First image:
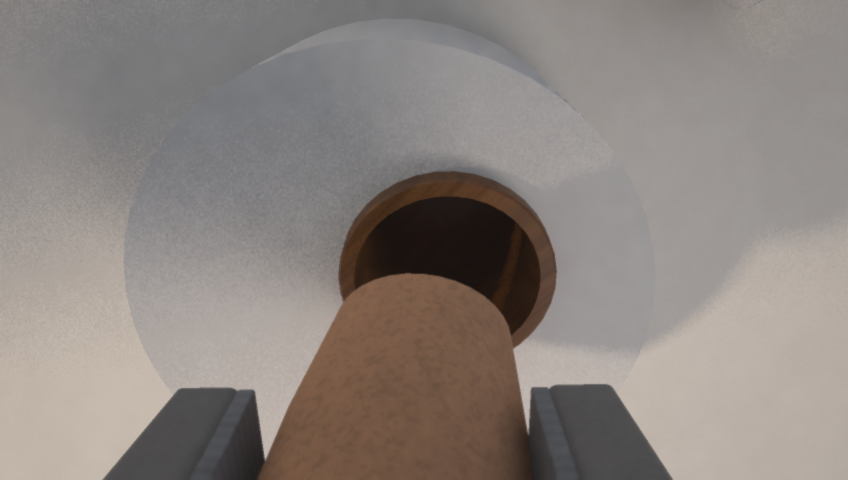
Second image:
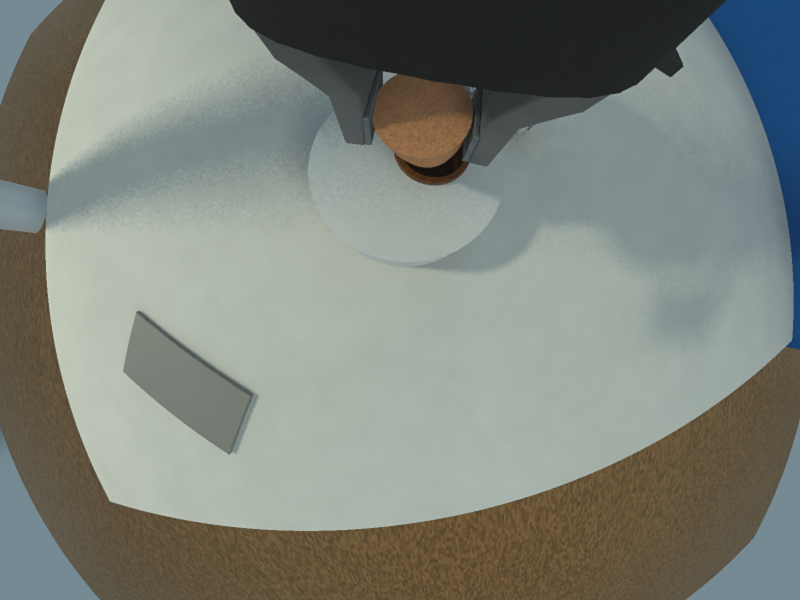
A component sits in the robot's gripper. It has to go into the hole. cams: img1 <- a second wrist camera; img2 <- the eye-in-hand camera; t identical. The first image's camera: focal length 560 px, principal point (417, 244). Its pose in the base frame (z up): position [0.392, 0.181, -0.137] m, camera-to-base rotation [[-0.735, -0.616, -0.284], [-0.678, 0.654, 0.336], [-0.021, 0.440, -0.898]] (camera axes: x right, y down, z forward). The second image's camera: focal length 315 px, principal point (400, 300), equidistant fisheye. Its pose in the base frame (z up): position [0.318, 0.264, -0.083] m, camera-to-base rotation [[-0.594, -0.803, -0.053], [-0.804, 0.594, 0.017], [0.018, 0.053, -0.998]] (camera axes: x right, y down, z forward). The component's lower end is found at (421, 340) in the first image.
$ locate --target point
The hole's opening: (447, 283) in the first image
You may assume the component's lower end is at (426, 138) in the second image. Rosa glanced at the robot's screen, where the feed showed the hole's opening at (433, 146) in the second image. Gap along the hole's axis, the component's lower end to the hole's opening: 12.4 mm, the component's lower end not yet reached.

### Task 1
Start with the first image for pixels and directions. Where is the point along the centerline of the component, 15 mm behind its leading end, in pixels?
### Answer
(408, 429)

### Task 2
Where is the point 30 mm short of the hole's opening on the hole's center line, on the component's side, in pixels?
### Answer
(453, 411)

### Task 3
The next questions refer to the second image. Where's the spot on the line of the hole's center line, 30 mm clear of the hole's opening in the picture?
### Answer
(442, 114)

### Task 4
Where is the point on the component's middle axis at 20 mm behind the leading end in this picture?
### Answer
(424, 123)

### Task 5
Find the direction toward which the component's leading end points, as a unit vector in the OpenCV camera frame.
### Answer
[0.12, -0.24, 0.96]

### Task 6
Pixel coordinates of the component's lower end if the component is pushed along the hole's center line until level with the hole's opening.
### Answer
(424, 149)

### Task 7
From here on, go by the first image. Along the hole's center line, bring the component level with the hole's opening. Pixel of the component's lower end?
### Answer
(422, 296)

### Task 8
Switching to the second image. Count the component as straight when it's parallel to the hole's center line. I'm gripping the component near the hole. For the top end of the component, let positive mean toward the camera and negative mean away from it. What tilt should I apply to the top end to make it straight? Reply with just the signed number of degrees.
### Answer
-13

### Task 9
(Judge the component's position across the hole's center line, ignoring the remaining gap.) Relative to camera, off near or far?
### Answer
Near

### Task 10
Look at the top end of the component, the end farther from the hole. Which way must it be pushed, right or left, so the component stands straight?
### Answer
Right

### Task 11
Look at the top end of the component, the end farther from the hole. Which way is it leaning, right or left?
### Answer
Left

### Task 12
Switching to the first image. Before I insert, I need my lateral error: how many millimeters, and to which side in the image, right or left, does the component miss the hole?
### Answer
4 mm, left

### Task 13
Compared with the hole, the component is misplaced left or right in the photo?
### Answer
Left

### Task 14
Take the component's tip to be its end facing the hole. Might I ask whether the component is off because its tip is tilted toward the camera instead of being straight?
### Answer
Yes

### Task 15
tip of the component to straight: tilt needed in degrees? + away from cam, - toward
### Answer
+12°

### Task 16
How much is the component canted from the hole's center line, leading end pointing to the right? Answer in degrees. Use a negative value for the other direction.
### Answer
6

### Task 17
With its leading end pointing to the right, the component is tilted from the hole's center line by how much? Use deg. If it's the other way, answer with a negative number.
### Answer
6
